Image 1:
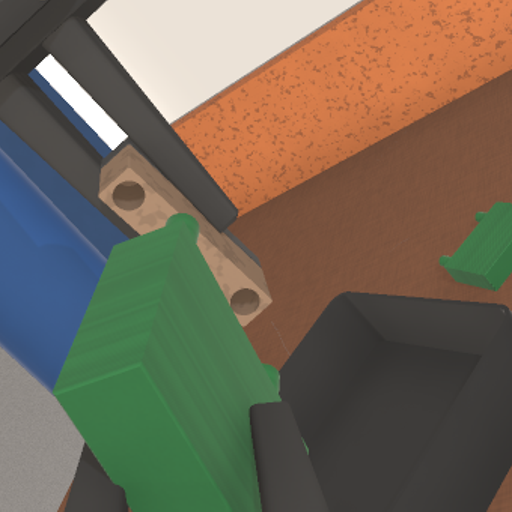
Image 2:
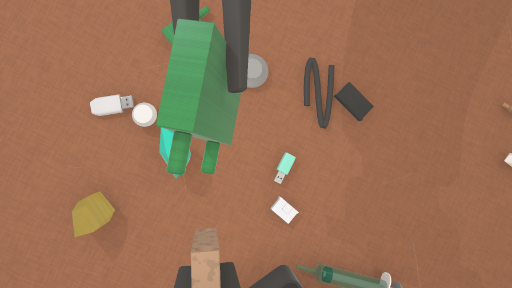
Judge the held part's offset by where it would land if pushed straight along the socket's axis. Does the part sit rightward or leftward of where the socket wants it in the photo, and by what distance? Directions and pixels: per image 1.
Rightward, 5.5 mm

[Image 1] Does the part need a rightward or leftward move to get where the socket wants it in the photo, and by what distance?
Leftward, 5.5 mm

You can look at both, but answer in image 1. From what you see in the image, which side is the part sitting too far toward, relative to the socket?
The right

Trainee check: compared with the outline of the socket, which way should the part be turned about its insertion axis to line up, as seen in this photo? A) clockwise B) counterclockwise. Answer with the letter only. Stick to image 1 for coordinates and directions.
B

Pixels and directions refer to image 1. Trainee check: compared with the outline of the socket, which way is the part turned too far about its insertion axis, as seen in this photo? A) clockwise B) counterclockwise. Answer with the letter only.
A

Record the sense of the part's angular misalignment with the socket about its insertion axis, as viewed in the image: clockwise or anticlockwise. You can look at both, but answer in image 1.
clockwise

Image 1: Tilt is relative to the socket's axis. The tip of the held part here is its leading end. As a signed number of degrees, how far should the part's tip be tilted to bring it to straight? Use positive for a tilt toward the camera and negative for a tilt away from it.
-4°

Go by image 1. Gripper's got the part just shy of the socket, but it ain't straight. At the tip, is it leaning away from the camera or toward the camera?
Toward

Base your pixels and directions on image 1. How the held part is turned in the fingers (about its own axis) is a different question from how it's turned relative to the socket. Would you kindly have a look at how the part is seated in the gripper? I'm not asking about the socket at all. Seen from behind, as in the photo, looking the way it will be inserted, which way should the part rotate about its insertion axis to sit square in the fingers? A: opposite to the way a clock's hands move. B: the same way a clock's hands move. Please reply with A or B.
B

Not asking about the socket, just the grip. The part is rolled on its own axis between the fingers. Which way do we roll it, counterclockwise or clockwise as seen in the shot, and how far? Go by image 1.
Clockwise, 23°

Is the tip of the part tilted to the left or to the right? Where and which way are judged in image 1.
The tip is tilted to the right.

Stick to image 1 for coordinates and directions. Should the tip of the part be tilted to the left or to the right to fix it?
The tip should be tilted to the left.
